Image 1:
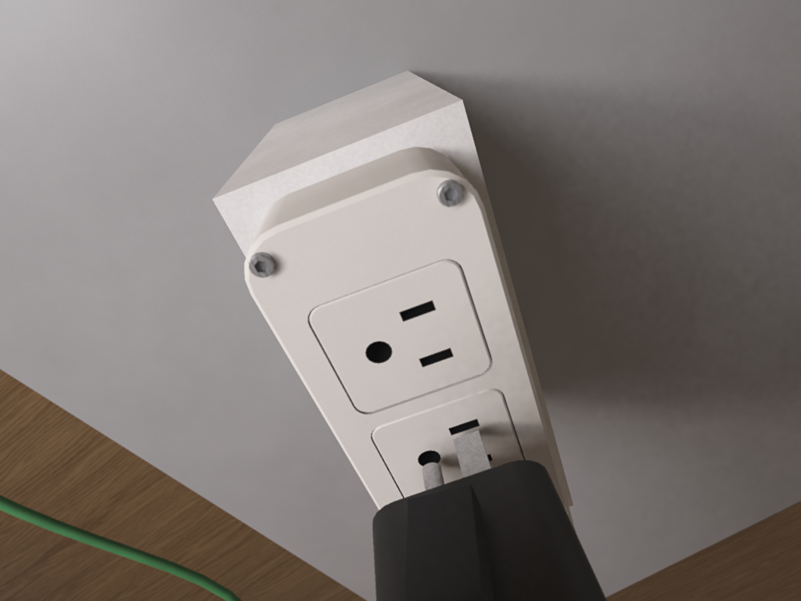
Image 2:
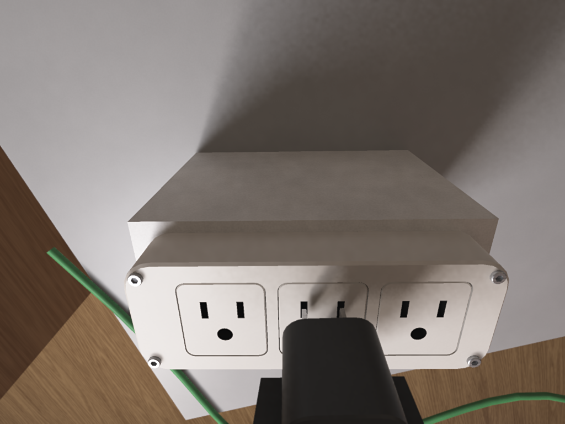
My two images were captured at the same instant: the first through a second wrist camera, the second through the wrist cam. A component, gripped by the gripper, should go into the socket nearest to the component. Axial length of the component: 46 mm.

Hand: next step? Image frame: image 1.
It's lined up and straight, so push it straight in.
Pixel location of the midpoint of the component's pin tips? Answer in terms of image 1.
[453, 460]
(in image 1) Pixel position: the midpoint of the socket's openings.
[451, 451]
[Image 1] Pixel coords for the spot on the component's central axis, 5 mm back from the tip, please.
[457, 476]
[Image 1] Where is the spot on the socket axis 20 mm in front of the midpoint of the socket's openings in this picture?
[469, 521]
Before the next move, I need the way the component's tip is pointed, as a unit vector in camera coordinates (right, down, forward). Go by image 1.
[-0.10, -0.49, 0.87]
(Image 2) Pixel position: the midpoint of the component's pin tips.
[322, 327]
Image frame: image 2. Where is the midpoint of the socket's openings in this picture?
[321, 321]
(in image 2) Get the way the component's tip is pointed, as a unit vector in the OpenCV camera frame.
[0.00, -0.41, 0.91]
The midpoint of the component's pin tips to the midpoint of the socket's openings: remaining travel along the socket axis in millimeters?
2.8 mm
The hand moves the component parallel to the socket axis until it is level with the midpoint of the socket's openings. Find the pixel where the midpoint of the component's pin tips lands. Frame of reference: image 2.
[321, 321]
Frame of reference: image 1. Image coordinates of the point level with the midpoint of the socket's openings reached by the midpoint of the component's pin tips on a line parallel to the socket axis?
[451, 451]
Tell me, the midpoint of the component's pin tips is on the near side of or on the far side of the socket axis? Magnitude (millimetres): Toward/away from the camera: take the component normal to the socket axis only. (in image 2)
0.0 mm
